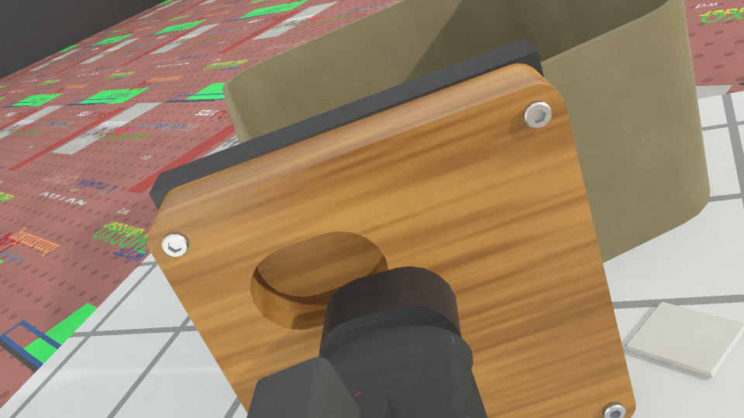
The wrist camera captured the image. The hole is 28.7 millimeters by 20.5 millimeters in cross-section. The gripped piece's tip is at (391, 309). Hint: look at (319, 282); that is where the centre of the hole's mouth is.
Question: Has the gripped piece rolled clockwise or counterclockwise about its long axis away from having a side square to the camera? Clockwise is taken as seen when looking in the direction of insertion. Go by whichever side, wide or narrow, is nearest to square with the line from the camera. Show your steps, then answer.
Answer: Across its leading end, its midline runs from (333, 324) to (450, 293)
Square to the camera, that would run from (329, 308) to (453, 311)
So it's rolled about 19° counterclockwise
=> Counterclockwise

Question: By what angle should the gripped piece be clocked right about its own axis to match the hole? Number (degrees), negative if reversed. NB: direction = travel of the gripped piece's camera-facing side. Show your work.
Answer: Across its leading end, its midline runs from (333, 324) to (450, 293)
Matched to the hole, that would run from (333, 325) to (450, 292)
So it's rolled about 1° right
=> -1

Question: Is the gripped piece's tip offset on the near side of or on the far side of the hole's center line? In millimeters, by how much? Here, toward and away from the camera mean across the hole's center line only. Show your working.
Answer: Leading end at (391, 309), hole at (319, 282)
Gap along the axis ≈ 1.5 mm
Pushed straight in, it lands at (390, 305)
Its miss has a component of 29.4 px to the far side
Scale that way ≈ 4.06 px/mm
Offset = 29.4 / 4.06 = 7.2 mm
=> Far side, 7.2 mm

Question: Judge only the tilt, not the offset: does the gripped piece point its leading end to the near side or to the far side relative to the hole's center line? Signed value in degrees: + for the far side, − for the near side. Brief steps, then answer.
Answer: Leading end at (391, 309)
20 mm back along its center line: (389, 370)
If it were straight, that would be at (401, 373)
The difference has a component of 3.4 px to the near side
At about 4.35 px/mm, that's 3.4 / 4.35 = 0.8 mm
Its back end leans asin(0.8 / 20) = 2° that way, so its leading end points to the far side
=> 2
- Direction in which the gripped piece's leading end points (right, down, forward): [0.04, -0.42, 0.91]
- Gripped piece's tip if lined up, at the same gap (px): (319, 286)
